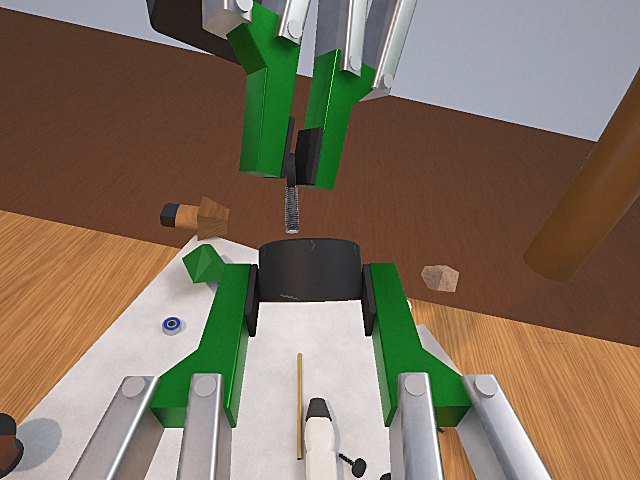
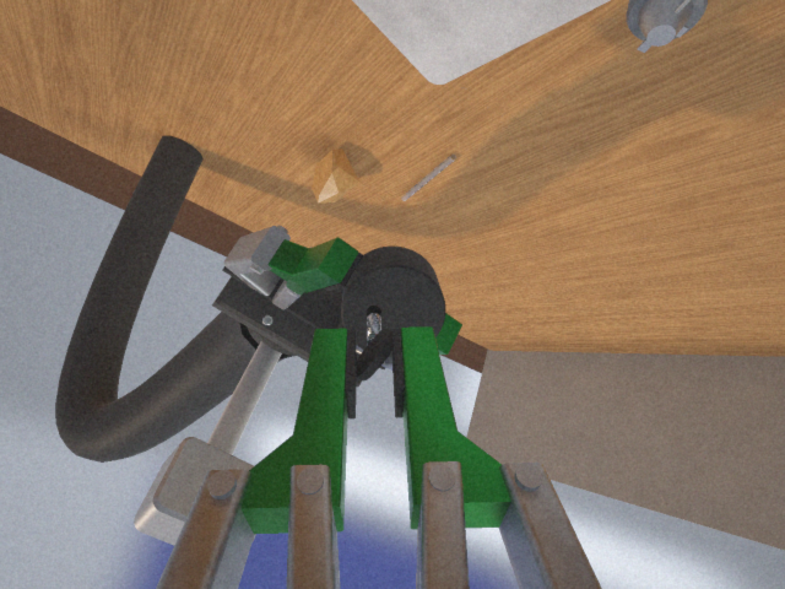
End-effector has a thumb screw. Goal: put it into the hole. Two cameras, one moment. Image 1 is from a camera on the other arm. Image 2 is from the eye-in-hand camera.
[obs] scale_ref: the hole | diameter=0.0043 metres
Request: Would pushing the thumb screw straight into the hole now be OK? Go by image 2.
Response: Yes. It's lined up and straight, so push it straight in.
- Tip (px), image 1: (292, 232)
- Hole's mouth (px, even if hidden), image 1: (292, 246)
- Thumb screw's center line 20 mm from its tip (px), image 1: (291, 168)
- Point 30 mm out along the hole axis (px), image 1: (290, 150)
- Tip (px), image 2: (374, 318)
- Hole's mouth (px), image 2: (373, 312)
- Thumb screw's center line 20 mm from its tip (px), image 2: (374, 358)
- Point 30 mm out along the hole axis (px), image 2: (374, 372)
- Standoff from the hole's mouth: 4.3 mm
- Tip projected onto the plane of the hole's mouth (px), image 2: (374, 311)
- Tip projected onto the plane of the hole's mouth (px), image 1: (292, 246)
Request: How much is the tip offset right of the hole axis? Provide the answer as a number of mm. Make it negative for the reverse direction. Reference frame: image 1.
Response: 0.0
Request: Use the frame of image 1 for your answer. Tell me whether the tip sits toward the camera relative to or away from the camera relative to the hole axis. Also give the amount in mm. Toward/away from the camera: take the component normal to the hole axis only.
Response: Away, 0.1 mm
